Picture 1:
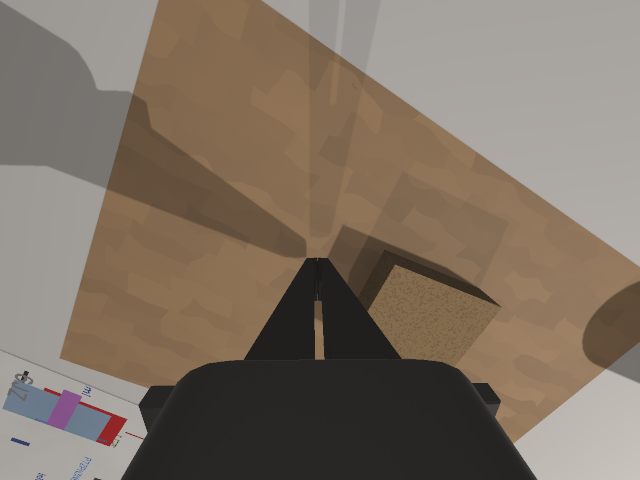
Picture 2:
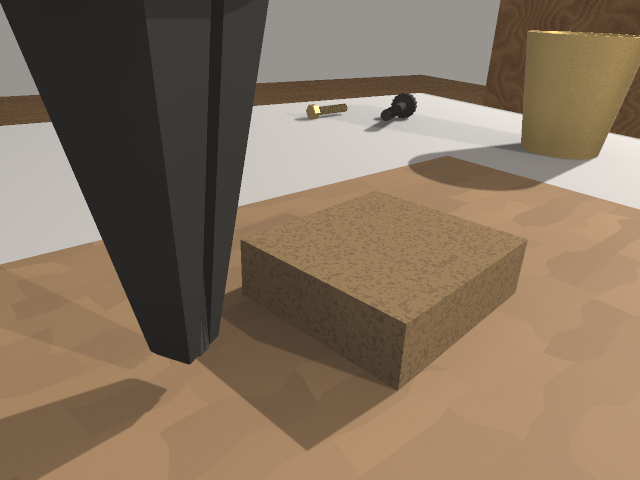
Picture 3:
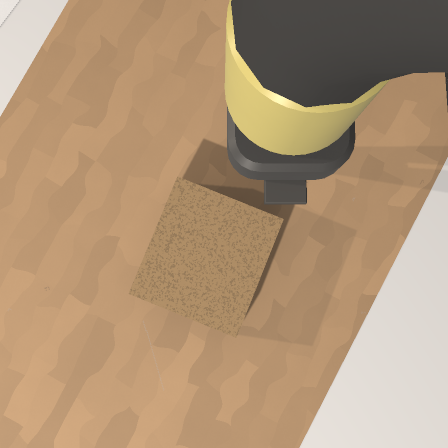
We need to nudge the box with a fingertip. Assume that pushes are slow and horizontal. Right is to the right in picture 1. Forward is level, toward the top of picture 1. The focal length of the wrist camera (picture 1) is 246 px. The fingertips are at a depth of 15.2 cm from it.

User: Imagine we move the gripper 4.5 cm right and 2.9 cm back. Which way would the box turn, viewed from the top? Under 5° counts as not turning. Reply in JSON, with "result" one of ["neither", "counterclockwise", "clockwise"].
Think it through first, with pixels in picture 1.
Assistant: The push goes from (317, 266) to (385, 305).
In picture 1, it goes mostly right.
The center of mass is at (413, 319).
The push's line passes through the center of mass.
Pushing right, through the center of mass, slides it with almost no turn.
Answer: {"result": "neither"}

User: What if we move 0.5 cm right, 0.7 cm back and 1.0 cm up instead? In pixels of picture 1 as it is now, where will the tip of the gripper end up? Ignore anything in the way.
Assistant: (325, 285)

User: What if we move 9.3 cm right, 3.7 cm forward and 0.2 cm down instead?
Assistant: (476, 206)
